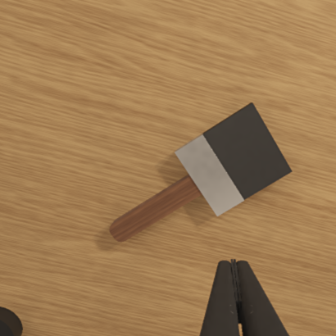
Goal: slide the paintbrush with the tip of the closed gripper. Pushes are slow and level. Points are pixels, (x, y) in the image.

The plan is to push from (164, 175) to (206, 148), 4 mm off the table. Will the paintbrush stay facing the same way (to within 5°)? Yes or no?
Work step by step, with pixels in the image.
In the image, it goes mostly right.
The center of mass is at (208, 176).
The push's line passes above the center of mass.
Pushing right, above the center of mass, turns it clockwise.
Answer: No
